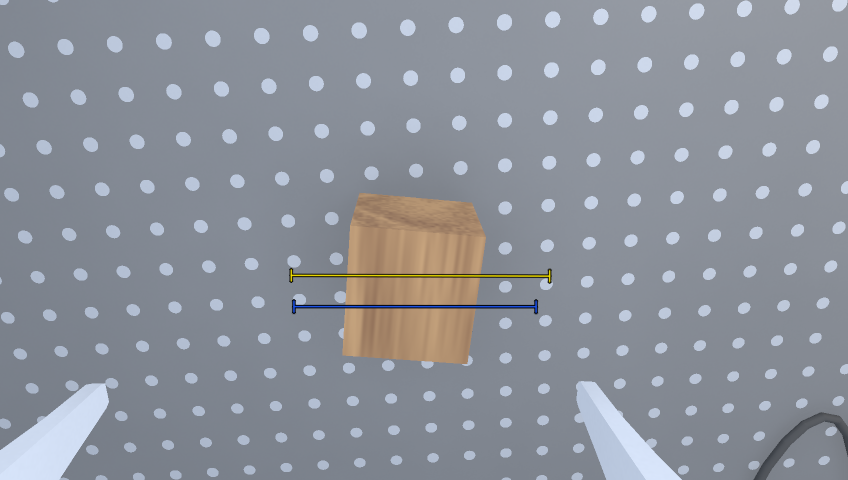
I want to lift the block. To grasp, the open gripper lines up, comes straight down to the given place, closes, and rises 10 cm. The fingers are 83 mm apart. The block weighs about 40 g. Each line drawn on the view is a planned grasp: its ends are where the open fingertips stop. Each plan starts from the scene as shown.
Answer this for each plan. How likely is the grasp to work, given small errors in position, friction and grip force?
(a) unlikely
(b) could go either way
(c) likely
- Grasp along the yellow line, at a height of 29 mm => c
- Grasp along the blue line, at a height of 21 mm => c
